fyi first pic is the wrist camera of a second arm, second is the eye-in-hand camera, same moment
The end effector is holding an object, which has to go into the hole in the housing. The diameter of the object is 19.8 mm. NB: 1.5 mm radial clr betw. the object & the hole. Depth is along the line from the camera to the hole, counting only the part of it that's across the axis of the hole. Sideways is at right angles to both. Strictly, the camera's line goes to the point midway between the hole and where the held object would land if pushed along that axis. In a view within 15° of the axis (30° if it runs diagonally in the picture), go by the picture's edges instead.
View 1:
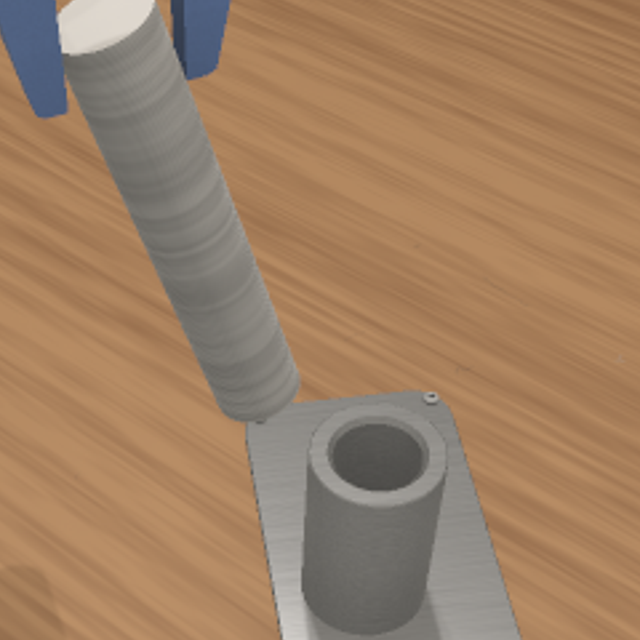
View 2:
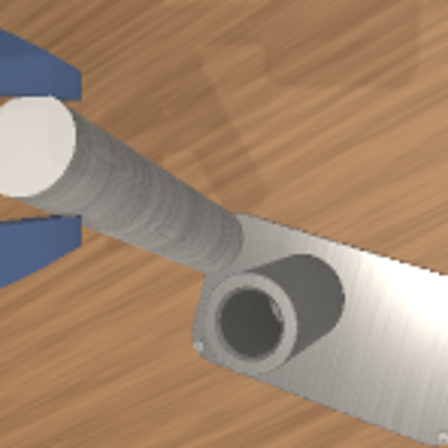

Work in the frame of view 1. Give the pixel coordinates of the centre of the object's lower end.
[258, 389]

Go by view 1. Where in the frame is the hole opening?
[378, 453]

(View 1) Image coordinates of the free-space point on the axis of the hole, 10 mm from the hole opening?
[381, 426]

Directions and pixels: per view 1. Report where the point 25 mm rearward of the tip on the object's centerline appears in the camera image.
[226, 314]

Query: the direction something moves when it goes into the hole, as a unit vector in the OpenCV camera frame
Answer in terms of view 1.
[0.07, 0.60, 0.80]

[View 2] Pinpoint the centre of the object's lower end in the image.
[211, 239]

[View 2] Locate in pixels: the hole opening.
[248, 324]

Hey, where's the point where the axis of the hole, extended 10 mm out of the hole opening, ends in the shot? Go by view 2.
[236, 330]

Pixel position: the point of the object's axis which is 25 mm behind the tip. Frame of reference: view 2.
[180, 223]

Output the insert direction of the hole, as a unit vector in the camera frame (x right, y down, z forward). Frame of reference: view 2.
[0.33, 0.00, 0.94]

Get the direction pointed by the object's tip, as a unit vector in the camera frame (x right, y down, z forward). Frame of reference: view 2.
[0.24, 0.27, 0.93]

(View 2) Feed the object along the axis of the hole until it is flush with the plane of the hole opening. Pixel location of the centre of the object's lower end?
[255, 230]

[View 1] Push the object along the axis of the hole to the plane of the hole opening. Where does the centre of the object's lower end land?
[257, 483]

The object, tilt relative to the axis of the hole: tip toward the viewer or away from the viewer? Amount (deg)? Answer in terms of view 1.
away, 3°

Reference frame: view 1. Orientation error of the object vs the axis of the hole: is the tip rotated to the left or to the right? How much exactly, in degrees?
right, 16°

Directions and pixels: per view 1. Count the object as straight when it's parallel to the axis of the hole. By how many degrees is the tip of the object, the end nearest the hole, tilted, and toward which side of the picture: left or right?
16° to the right

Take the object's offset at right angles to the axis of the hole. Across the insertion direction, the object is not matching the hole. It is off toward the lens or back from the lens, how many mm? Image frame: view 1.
Toward the lens, 12.3 mm.

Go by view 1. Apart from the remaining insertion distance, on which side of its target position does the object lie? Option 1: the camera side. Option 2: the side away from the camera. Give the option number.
1
